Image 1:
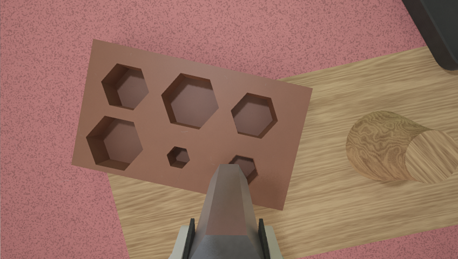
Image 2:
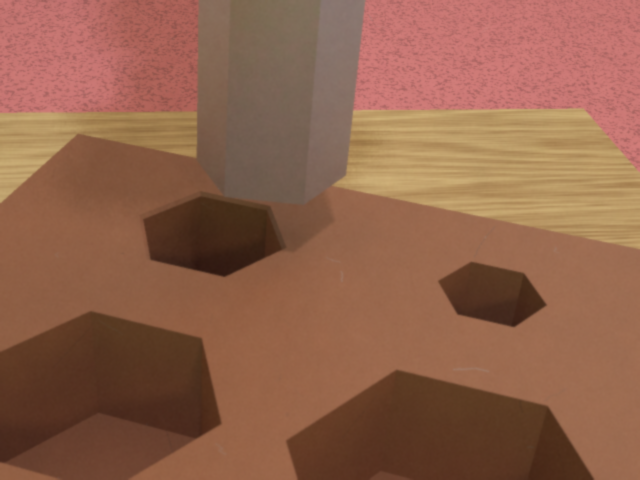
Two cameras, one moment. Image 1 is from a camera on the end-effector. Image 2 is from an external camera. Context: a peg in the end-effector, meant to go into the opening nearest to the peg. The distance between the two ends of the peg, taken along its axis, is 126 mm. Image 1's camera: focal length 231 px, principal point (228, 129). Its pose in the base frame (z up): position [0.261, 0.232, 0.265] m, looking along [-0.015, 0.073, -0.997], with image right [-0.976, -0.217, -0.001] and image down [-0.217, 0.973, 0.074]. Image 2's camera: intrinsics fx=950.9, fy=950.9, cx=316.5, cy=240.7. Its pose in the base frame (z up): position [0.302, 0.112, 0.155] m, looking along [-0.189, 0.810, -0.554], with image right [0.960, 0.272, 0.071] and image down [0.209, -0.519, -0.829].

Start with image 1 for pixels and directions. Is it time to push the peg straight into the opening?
Not yet. Roll the peg 12.1° clockwise, as seen from its tail end. Move the peg 13.0 mm right and 3.4 mm up in the image. Then push it straight in.
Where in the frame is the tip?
(228, 179)
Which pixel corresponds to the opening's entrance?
(241, 171)
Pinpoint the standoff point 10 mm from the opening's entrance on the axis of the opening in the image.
(242, 173)
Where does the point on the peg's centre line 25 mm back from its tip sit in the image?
(228, 188)
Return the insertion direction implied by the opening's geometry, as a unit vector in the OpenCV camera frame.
[0.00, -0.07, 1.00]
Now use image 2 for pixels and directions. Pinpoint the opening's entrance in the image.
(211, 231)
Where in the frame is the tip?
(271, 167)
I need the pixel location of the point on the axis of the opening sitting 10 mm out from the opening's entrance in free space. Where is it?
(212, 194)
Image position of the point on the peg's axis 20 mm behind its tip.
(276, 87)
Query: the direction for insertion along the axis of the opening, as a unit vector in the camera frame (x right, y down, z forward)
[-0.07, 0.83, 0.55]
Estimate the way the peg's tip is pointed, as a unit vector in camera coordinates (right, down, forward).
[-0.08, 0.83, 0.55]
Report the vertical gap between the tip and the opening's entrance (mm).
16.5
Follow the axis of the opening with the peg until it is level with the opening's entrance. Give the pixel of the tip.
(268, 228)
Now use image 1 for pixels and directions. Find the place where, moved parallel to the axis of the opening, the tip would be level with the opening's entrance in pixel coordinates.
(228, 174)
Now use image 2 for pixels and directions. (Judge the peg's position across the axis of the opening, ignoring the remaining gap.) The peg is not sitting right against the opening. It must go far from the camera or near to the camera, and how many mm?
Near to the camera, by 2.0 mm.
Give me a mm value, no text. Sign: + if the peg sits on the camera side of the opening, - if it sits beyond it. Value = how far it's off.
-2.0
